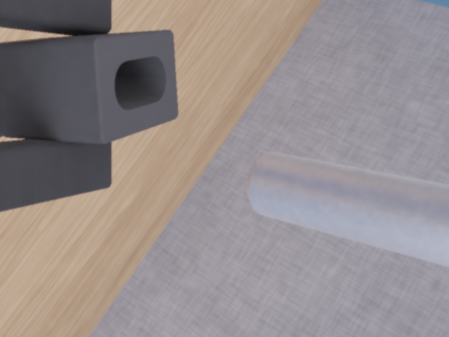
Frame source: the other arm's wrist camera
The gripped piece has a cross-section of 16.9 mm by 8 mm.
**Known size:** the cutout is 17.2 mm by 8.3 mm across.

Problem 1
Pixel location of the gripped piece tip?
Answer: (278, 184)

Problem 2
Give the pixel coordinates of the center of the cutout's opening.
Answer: (141, 82)

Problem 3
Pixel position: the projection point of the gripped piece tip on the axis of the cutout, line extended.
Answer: (306, 81)

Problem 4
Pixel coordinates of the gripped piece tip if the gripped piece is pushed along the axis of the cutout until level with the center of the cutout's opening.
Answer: (104, 168)

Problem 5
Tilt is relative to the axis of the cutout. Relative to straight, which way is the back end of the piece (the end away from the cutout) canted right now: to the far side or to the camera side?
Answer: Camera side

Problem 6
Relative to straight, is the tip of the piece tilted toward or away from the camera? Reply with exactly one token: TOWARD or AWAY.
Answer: AWAY

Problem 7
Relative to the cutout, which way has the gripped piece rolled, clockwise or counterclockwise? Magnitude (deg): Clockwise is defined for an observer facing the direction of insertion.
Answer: clockwise, 17°

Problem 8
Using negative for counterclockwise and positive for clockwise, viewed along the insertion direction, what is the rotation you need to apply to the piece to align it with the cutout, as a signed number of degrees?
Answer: -17°

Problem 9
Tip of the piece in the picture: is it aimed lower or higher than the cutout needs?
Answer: higher

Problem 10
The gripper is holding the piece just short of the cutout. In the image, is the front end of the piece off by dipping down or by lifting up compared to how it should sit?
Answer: up

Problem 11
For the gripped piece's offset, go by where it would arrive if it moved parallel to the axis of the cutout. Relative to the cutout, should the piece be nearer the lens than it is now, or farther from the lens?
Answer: Farther

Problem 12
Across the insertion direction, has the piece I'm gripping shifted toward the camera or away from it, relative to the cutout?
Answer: It has shifted toward the camera.
